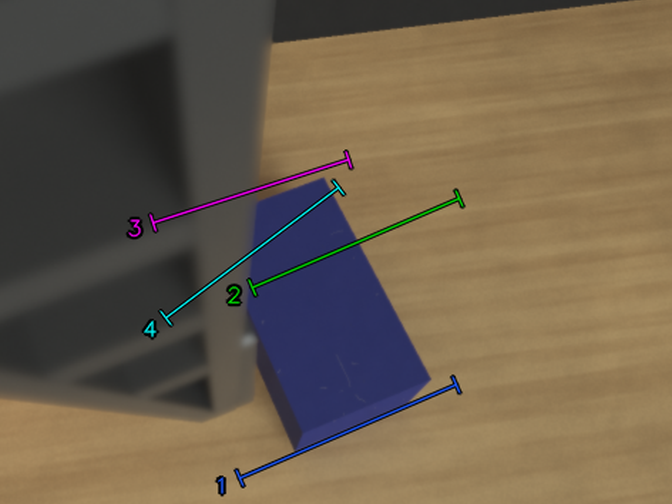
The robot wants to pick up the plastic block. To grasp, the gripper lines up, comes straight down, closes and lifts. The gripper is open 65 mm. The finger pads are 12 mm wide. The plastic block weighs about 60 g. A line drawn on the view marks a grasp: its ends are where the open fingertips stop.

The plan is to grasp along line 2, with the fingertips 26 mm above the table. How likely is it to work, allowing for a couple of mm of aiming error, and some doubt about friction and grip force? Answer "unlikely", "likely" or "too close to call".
unlikely
